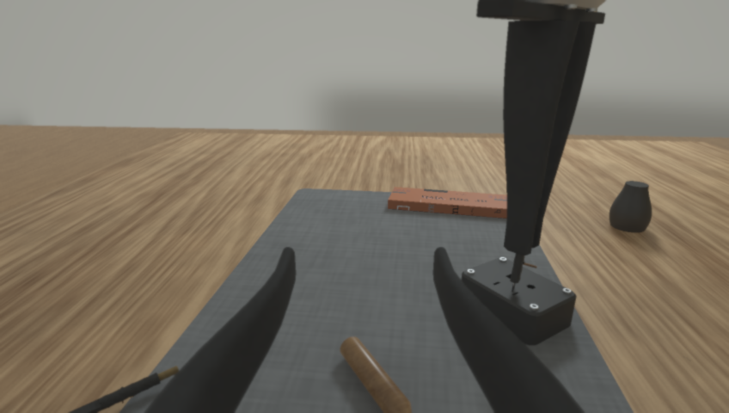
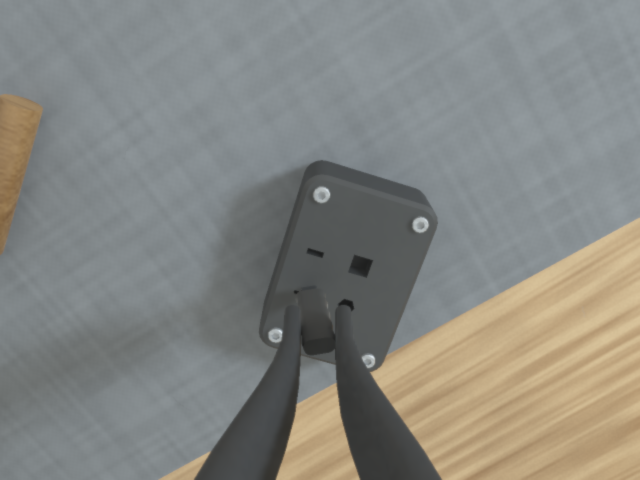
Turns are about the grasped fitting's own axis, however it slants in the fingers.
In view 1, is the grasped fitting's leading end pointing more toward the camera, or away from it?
away

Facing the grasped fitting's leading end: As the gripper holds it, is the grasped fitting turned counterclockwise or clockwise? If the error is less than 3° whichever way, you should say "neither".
clockwise

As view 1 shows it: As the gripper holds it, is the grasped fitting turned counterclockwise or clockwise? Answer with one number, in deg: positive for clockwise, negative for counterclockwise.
-8

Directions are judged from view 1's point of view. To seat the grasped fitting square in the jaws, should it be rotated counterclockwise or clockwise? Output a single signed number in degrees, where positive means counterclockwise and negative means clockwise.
-8
